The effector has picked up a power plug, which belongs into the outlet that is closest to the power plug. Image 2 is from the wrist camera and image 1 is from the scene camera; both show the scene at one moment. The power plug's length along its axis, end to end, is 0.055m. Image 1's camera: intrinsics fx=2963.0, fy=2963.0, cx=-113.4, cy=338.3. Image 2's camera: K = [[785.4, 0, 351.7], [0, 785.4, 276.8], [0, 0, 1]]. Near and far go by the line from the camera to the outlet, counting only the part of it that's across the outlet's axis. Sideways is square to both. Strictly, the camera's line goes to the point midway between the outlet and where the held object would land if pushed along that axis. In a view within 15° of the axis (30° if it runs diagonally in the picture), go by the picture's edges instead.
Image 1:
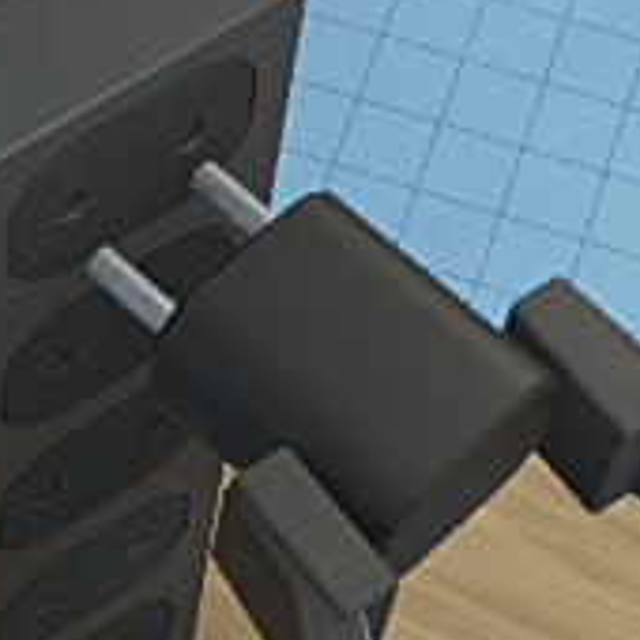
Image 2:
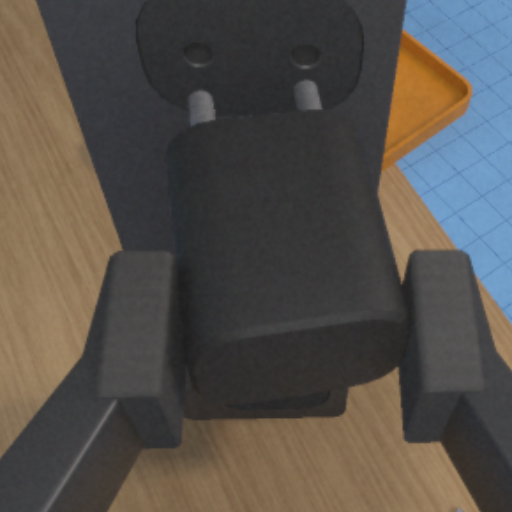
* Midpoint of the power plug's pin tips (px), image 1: (147, 215)
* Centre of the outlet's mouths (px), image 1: (132, 171)
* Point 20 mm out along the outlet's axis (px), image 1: (226, 281)
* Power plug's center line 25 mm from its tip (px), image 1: (289, 335)
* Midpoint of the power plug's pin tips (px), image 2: (252, 92)
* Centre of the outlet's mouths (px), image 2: (252, 55)
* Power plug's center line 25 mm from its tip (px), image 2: (273, 202)
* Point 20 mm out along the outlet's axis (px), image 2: (249, 142)
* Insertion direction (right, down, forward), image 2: [-0.04, -0.86, 0.51]
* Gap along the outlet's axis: 4 mm
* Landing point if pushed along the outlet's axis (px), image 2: (253, 76)
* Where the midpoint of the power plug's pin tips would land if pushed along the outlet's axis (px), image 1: (129, 193)
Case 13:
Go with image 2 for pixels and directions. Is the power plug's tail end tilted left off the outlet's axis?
No
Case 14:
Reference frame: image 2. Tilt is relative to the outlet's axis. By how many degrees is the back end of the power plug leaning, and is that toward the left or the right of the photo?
9°, toward the right.
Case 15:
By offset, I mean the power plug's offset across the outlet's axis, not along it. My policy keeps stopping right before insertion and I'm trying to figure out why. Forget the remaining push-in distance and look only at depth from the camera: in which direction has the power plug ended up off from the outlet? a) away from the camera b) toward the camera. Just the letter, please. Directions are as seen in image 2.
a
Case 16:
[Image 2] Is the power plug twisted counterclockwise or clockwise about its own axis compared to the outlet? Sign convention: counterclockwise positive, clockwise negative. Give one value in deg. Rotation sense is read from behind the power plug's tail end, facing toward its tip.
0
